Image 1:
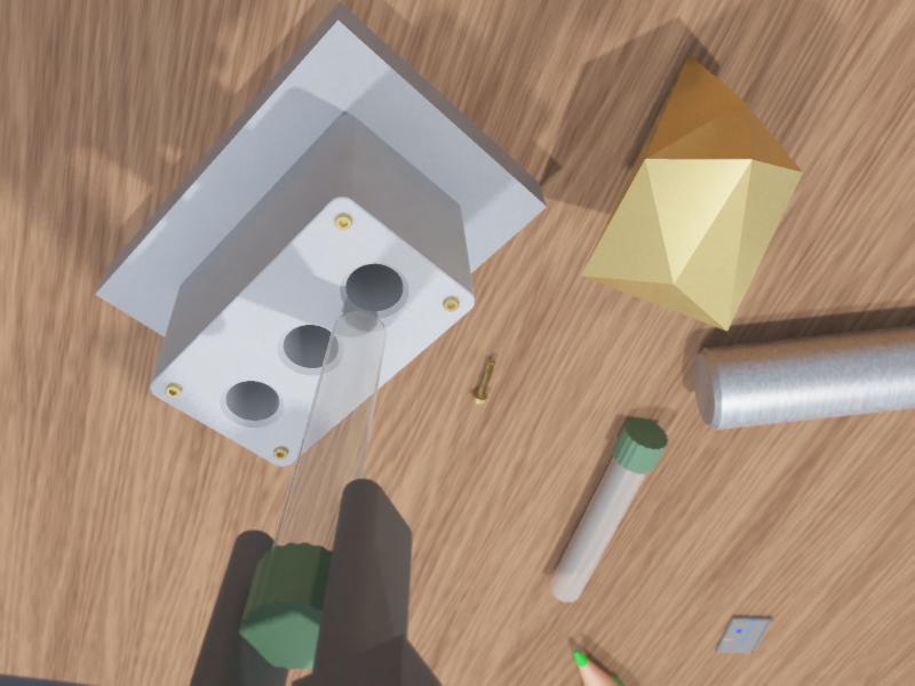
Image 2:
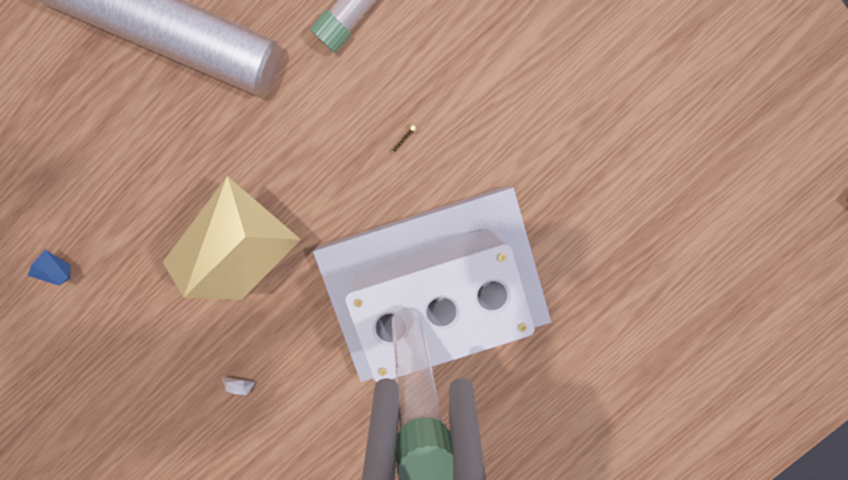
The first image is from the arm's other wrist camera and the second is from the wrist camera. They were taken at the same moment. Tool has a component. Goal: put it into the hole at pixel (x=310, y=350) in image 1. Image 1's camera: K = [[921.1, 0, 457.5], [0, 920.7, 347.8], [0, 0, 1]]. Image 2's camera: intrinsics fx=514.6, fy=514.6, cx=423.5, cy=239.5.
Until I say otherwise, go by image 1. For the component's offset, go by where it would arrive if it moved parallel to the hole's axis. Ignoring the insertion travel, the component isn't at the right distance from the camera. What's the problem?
It's too close to the camera.
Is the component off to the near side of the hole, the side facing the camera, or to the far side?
near
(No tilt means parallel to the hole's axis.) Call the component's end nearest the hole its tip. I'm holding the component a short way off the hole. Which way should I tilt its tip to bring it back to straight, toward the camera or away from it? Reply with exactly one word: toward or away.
toward
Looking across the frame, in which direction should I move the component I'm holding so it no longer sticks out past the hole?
To the left.
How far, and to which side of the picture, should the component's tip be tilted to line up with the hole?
6° to the left
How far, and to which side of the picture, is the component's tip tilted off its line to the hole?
6° to the right
